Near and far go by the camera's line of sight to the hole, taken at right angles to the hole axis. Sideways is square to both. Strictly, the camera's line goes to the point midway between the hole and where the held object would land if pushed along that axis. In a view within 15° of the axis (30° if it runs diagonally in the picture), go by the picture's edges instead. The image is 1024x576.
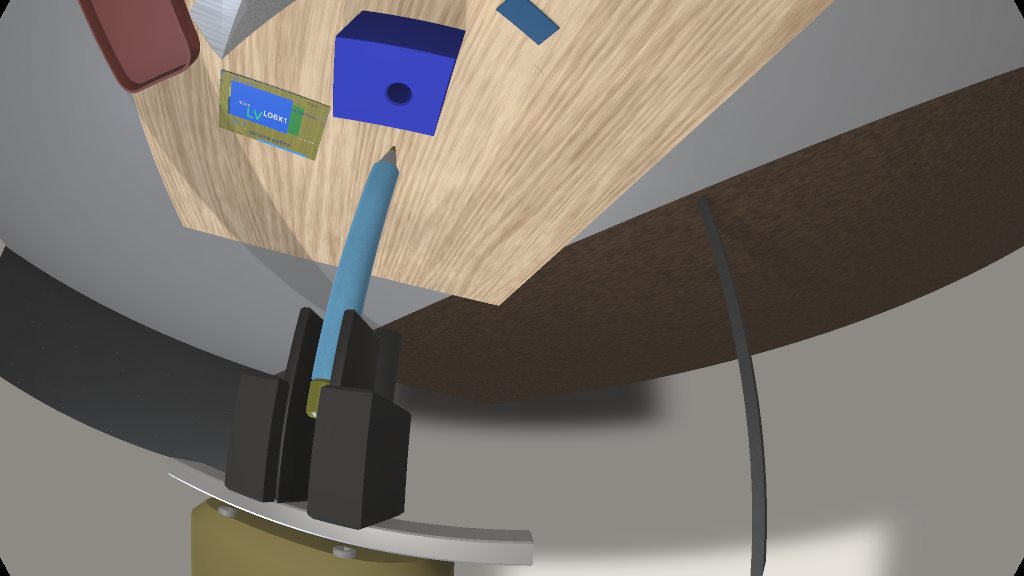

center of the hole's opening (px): (398, 94)
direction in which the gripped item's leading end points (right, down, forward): [0.03, -0.88, 0.47]
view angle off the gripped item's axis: 43°
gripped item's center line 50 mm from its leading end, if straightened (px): (360, 247)
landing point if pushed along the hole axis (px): (414, 97)
